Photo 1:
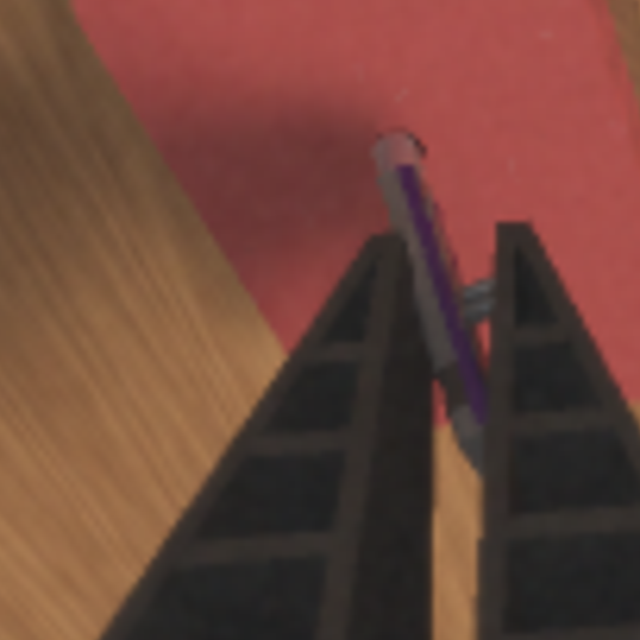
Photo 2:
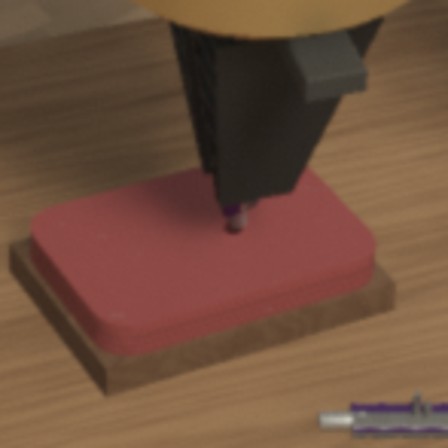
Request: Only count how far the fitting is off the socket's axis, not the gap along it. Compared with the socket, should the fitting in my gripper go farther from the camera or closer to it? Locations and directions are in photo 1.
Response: It should go farther from the camera.

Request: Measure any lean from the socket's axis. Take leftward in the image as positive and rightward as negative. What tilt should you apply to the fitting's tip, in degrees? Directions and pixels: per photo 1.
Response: -22°

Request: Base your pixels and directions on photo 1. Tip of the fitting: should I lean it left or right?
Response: Right.

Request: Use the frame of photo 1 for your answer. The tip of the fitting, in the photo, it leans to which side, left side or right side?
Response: left
